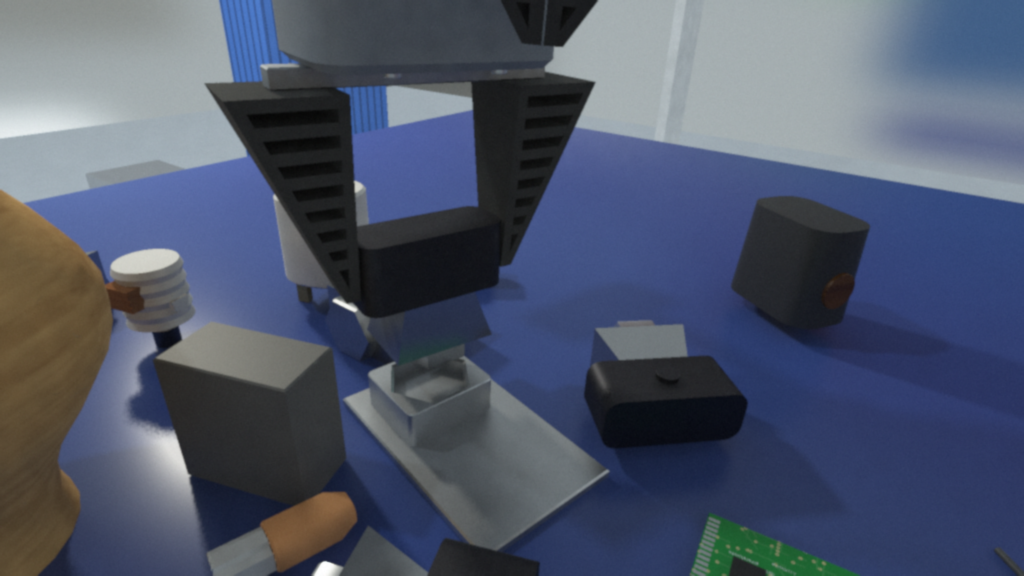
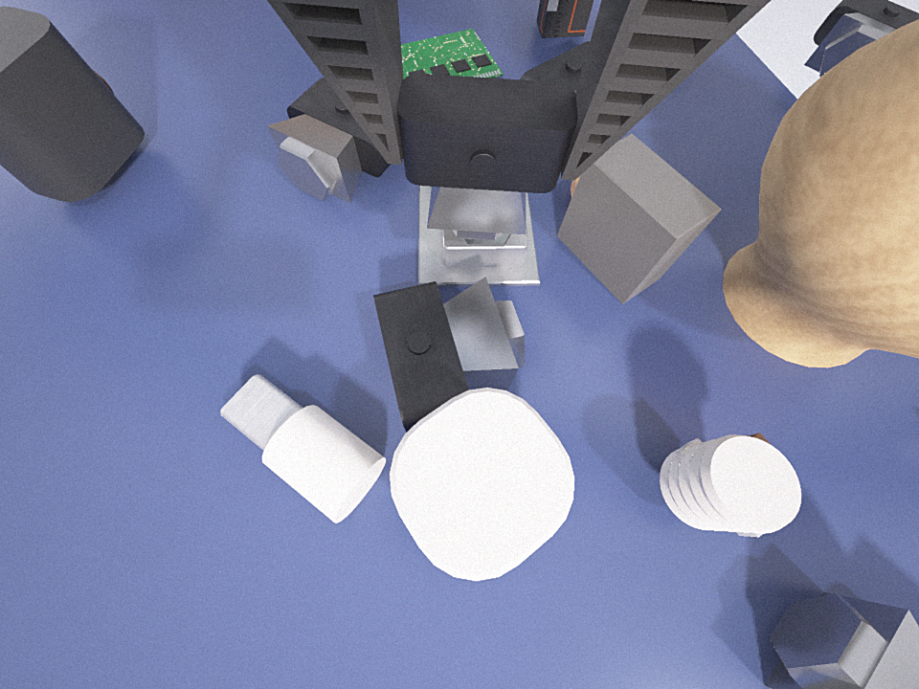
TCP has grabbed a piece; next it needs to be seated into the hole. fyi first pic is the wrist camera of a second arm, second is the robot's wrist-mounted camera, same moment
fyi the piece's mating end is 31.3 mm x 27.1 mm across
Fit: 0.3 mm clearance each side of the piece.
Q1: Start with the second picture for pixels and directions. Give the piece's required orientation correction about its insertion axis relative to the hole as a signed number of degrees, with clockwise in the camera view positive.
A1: -5.4°
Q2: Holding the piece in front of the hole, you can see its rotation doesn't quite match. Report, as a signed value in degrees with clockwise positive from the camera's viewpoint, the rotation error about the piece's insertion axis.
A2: +5.4 degrees
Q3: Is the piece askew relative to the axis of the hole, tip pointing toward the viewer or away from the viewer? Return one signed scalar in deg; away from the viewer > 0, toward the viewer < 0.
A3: 0.2
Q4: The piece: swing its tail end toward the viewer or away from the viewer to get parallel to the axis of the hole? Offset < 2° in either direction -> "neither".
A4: neither
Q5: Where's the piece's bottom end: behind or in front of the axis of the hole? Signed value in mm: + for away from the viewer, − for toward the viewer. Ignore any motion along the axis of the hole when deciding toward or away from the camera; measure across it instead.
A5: -6.4
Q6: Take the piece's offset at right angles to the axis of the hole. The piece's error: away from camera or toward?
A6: Toward the camera.
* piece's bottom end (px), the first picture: (430,346)
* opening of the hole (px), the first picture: (429,375)
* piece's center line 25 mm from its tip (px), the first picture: (427,291)
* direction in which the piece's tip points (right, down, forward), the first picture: [-0.04, 0.89, 0.46]
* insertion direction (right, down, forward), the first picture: [-0.04, 0.89, 0.46]
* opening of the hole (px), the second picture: (484,217)
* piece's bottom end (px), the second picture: (476,214)
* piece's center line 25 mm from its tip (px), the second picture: (481,168)
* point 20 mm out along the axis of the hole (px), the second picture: (488,183)
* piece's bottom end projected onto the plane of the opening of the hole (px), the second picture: (475,228)
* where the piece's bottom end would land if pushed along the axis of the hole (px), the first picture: (430,364)
